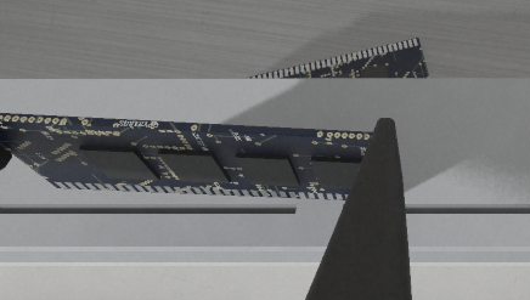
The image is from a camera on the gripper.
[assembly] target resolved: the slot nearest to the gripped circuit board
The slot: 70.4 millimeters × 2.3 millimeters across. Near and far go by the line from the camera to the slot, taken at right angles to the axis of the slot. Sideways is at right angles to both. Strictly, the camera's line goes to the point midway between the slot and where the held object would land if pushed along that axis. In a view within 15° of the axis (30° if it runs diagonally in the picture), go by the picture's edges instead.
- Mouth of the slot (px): [139, 208]
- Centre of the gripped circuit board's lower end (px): [226, 192]
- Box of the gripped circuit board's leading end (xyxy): [64, 181, 380, 202]
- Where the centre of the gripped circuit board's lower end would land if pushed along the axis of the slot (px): [232, 199]
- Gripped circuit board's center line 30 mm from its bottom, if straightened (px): [167, 123]
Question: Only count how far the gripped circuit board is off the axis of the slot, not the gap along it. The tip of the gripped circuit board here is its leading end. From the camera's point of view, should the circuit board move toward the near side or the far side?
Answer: Toward the far side.
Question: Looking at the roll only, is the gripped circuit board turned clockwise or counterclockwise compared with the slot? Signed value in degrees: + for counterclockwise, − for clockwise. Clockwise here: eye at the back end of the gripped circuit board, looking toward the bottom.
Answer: 0
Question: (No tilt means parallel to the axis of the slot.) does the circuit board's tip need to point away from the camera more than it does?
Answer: no
